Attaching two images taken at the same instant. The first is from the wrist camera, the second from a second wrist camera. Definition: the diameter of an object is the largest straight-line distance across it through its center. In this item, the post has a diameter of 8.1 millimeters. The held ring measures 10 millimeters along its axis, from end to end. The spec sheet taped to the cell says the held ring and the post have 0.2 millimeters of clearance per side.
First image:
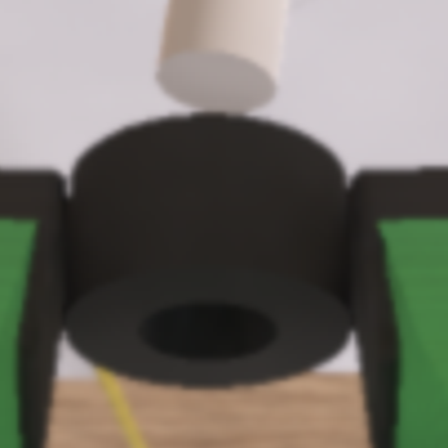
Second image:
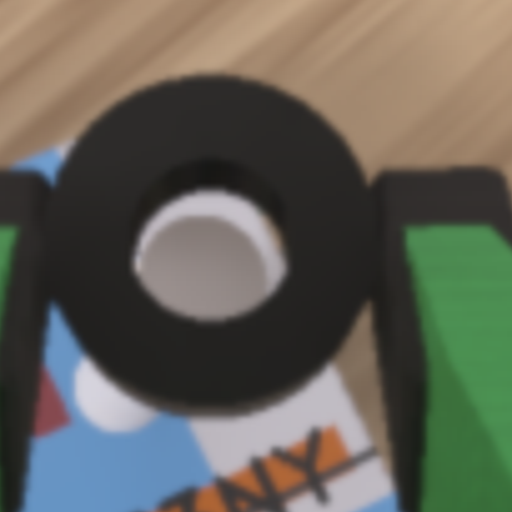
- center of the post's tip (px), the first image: [215, 83]
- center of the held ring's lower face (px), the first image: [208, 183]
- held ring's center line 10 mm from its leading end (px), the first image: [208, 327]
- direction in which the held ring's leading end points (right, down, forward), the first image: [0.00, -0.84, 0.54]
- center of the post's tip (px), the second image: [202, 279]
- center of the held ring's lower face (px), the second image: [210, 266]
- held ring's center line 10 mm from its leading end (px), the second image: [210, 239]
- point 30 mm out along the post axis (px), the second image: [282, 174]
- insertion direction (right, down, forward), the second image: [-0.13, 0.27, 0.95]
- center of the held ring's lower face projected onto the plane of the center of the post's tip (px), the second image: [194, 287]
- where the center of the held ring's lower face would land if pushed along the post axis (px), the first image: [223, 79]
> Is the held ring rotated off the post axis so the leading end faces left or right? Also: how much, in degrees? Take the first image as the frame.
7.3° left
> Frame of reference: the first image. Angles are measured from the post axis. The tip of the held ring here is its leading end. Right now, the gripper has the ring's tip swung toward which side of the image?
Left
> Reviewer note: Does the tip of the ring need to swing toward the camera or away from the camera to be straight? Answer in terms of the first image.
The tip needs to swing 2.4° toward the camera.
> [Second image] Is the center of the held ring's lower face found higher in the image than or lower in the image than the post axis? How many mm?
0.5 mm lower
